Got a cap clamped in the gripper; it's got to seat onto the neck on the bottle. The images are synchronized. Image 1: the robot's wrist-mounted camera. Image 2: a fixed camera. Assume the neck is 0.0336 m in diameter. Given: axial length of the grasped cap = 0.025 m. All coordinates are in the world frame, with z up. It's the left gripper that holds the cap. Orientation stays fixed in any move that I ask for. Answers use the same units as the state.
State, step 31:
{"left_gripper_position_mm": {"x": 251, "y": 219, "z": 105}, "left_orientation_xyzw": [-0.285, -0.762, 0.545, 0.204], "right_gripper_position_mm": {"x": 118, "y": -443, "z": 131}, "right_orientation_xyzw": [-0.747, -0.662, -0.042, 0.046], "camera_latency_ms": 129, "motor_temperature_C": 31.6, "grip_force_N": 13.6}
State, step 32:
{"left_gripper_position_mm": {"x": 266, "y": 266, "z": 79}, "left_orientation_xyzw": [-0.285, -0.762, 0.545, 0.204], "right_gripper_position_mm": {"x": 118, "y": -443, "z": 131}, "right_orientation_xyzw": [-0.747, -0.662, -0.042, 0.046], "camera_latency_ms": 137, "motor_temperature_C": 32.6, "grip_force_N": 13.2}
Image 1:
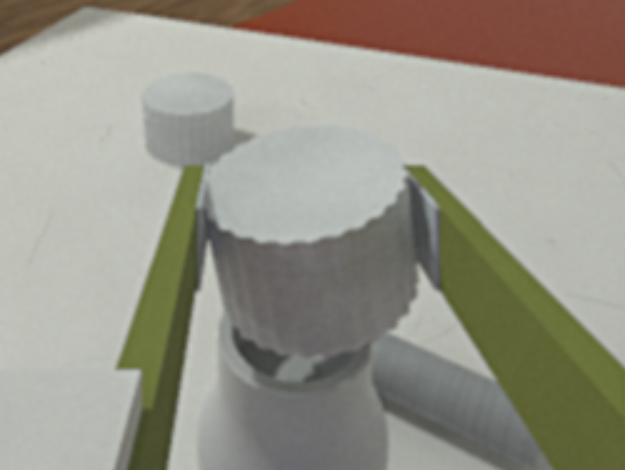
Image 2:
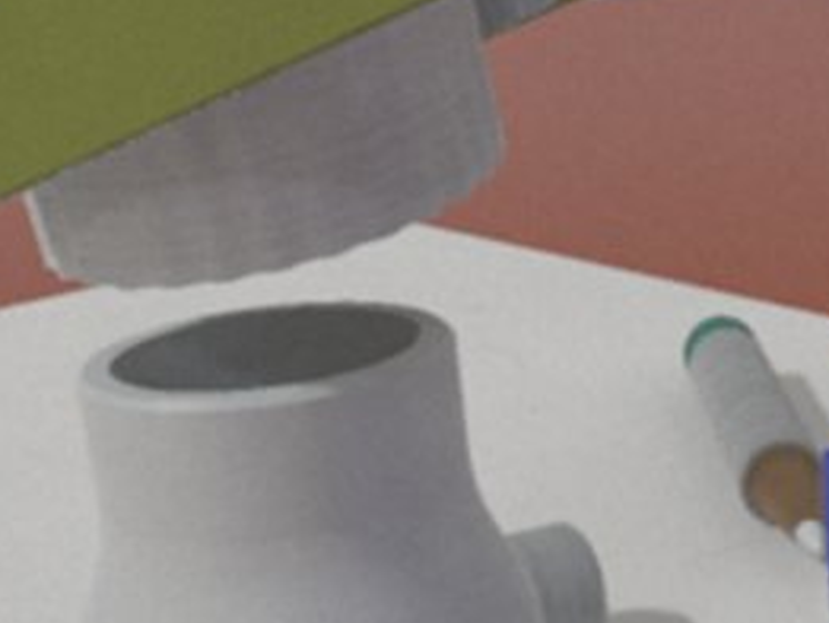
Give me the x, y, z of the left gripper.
{"x": 266, "y": 266, "z": 79}
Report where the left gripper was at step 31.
{"x": 251, "y": 219, "z": 105}
